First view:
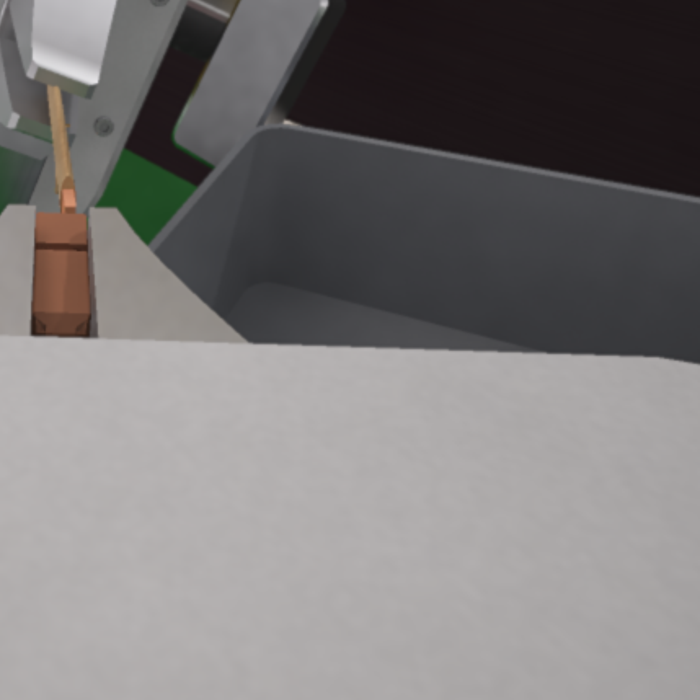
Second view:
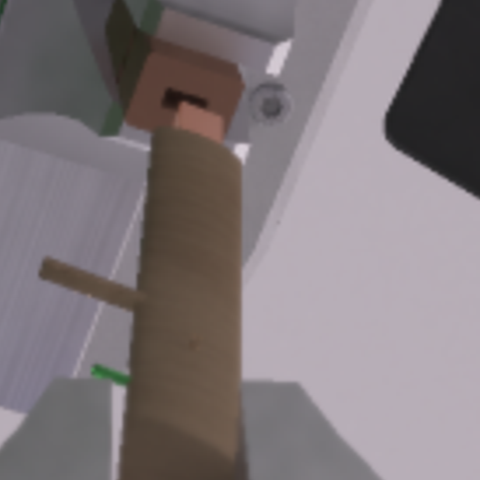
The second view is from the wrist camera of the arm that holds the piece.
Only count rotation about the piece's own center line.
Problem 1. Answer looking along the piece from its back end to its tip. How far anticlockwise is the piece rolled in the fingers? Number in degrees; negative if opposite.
-20
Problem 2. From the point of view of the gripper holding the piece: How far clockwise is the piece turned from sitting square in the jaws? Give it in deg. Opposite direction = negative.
+20
